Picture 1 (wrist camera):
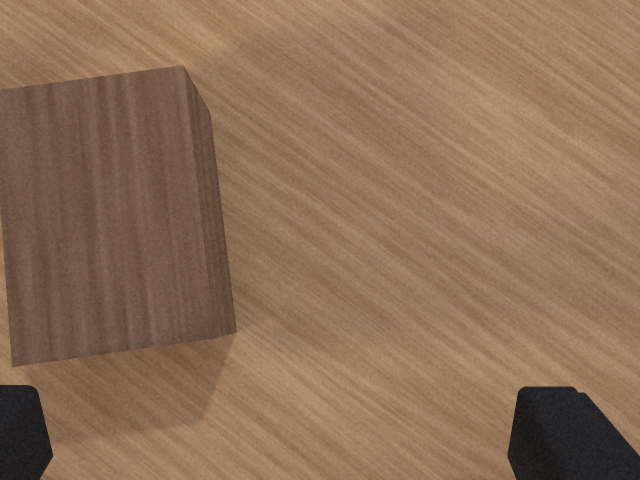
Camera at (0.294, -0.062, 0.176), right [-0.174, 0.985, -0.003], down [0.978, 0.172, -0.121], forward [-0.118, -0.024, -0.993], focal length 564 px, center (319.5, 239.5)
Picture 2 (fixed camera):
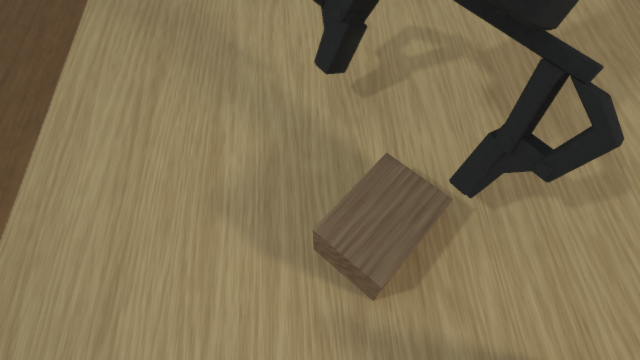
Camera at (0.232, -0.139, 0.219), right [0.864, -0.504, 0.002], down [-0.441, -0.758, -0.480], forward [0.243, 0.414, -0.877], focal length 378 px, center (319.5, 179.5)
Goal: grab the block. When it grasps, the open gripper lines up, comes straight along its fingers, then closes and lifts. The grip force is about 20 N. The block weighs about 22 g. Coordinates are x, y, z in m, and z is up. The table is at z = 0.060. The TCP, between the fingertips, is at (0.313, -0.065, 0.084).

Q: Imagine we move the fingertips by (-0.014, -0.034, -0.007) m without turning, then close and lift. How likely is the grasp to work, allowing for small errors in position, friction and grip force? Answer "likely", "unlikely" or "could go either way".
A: likely
